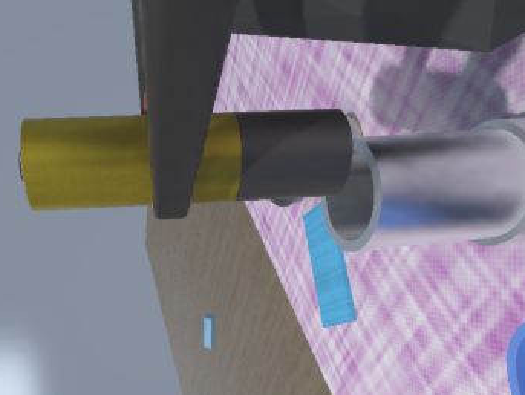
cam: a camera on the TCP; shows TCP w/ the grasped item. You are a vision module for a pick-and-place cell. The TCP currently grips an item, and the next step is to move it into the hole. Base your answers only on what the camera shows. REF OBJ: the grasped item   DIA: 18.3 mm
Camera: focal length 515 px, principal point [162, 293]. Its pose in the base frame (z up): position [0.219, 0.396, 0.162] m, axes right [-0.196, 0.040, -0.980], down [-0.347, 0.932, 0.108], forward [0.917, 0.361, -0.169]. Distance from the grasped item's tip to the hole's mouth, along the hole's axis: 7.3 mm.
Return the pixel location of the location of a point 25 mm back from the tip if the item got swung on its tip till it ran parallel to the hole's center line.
[223, 160]
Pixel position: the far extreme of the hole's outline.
[326, 195]
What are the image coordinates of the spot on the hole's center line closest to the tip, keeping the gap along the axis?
[319, 198]
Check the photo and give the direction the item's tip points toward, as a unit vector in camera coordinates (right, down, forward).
[0.99, -0.06, 0.09]
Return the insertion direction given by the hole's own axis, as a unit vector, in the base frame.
[0.00, 0.00, -1.00]
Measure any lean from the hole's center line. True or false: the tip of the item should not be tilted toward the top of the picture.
False
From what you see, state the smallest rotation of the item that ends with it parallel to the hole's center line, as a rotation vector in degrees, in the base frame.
[-1, -5, 0]
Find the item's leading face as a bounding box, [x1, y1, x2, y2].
[317, 108, 354, 196]
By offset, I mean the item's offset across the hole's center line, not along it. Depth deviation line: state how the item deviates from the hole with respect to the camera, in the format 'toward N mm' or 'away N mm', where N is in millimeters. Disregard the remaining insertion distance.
toward 7.1 mm
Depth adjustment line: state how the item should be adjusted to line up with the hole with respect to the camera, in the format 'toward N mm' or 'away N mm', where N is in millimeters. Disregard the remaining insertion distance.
away 7.1 mm
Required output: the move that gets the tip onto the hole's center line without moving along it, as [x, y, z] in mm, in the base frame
[5.3, 10.6, 0.0]
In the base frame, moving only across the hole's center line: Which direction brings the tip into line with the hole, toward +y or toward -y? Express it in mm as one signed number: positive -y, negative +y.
-10.6
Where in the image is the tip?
[334, 153]
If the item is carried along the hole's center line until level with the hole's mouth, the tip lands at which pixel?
[365, 151]
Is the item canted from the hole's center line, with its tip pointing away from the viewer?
No
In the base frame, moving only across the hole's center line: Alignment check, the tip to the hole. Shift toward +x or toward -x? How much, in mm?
5.3 mm +x
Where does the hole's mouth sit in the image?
[348, 195]
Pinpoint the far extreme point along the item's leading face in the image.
[317, 156]
